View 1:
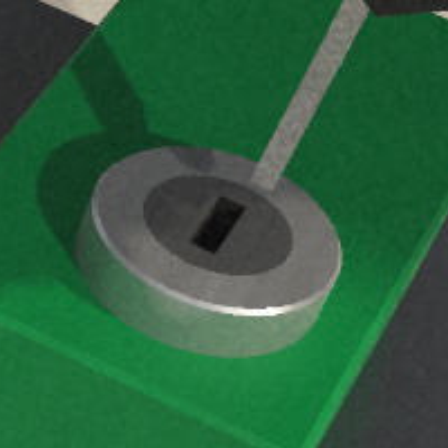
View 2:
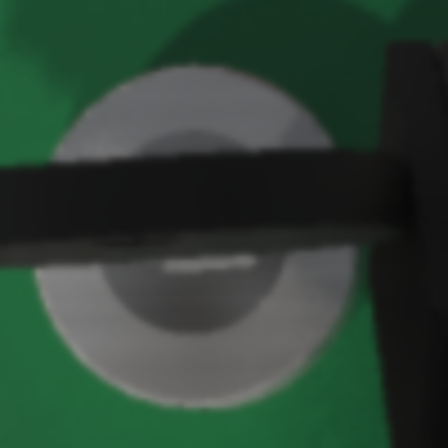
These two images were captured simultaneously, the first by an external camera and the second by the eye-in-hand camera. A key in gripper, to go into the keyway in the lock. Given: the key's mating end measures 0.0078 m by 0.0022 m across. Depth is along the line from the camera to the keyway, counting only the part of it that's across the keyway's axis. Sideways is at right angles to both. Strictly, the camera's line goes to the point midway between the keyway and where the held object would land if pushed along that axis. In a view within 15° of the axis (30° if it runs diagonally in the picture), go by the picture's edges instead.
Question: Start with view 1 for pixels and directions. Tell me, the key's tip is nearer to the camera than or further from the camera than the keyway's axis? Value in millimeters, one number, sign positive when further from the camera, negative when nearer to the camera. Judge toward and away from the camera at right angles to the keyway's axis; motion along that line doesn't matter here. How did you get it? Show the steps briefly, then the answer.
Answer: Leading end at [263, 181], keyway at [217, 224]
Gap along the axis ≈ 5.2 mm
Pushed straight in, it lands at [243, 225]
Its miss has a component of 8.2 px further from the camera
Scale that way ≈ 6.7 px/mm
Offset = 8.2 / 6.7 = 1.2 mm
Answer: 1.2
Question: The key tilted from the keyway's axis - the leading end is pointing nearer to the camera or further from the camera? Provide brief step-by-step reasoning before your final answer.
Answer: If it were straight, the key would be seen about 55° from end-on
It's seen about 62° from end-on
Its rear end leans 62 - 55 = 7° further from the camera, so its leading end points nearer to the camera
Answer: nearer
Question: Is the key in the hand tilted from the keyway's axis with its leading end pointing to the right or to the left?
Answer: left
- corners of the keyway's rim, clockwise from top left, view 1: [220, 195], [246, 207], [214, 254], [188, 242]
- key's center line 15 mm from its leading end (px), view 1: [339, 37]
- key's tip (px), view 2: [198, 253]
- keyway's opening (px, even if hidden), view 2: [191, 230]
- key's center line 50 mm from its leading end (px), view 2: [130, 198]
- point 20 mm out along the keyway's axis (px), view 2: [130, 197]
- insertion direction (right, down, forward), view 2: [0.19, 0.35, 0.92]
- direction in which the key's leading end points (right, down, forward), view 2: [0.07, 0.31, 0.95]
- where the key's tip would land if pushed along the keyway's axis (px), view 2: [212, 259]
